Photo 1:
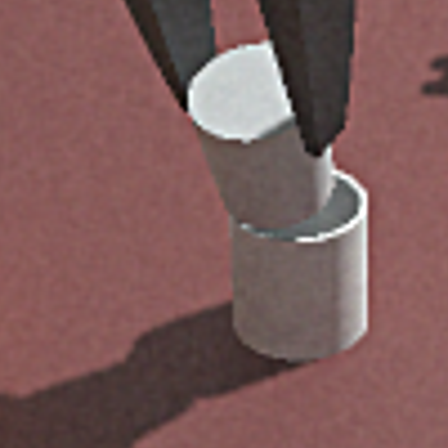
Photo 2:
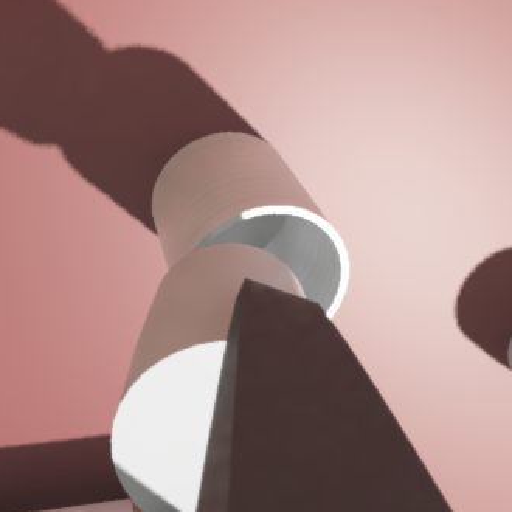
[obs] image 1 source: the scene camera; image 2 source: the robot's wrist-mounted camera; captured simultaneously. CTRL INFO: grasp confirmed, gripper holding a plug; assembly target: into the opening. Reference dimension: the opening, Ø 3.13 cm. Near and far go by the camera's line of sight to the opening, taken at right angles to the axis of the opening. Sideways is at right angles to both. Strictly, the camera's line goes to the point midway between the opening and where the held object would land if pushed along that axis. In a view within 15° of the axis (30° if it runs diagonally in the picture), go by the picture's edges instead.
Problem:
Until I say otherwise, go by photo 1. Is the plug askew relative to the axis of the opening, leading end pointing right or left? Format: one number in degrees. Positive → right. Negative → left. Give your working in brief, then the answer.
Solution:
Leading end at (277, 188)
30 mm back along its center line: (257, 96)
If it were straight, that would be at (274, 79)
The difference has a component of 16.7 px left
At about 4.32 px/mm, that's 16.7 / 4.32 = 3.9 mm
Its back end leans asin(3.9 / 30) = 7° that way, so its leading end points right
Final answer: 7
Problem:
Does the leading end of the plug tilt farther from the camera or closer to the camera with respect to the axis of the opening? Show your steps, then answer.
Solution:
Leading end at (277, 188)
30 mm back along its center line: (257, 96)
If it were straight, that would be at (274, 79)
The difference has a component of 13.4 px closer to the camera
At about 2.2 px/mm, that's 13.4 / 2.2 = 6.1 mm
Its back end leans asin(6.1 / 30) = 12° that way, so its leading end points farther from the camera
Final answer: farther
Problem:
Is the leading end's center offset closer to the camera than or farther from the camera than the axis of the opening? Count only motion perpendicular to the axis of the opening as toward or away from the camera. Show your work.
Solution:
Photo 1: leading end at (277, 188), opening at (297, 202)
Photo 2: leading end at (229, 312), opening at (265, 285)
Let g be the gap along the axis, d the offset away from photo 1's camera, and s the offset to the right in photo 1
s ≈ -4.9 mm
In photo 1 it looks 3.6 mm out along the axis: 0.84 g + 0.54 d = 3.6
In photo 2 it looks -7.8 mm across the axis (right is positive): 0.99 d - 0.16 s = -7.8
Solving: g = 9.9 mm, d = -8.7 mm
Final answer: closer
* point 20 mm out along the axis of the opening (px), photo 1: (296, 132)
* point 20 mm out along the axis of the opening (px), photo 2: (299, 354)
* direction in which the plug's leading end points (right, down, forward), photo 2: [0.00, -0.25, 0.97]
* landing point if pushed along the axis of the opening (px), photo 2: (217, 280)
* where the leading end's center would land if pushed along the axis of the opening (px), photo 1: (278, 222)
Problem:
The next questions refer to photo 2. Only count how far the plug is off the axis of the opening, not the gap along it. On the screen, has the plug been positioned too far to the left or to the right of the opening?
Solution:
It has been positioned too far to the left.
